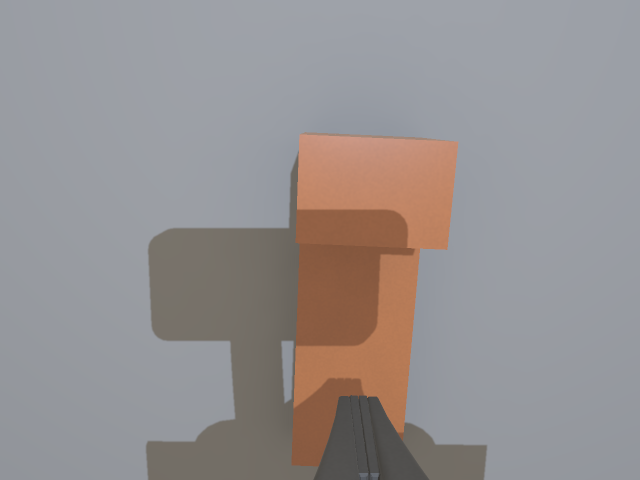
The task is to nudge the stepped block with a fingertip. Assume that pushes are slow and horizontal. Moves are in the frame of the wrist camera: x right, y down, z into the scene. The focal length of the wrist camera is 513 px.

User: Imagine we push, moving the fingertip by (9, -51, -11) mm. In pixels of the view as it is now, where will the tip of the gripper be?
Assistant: (402, 216)

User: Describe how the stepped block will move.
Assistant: It slides along with almost no turn.

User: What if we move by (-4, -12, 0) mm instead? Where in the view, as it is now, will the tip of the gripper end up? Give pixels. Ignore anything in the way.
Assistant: (341, 372)

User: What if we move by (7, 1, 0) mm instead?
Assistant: (383, 425)
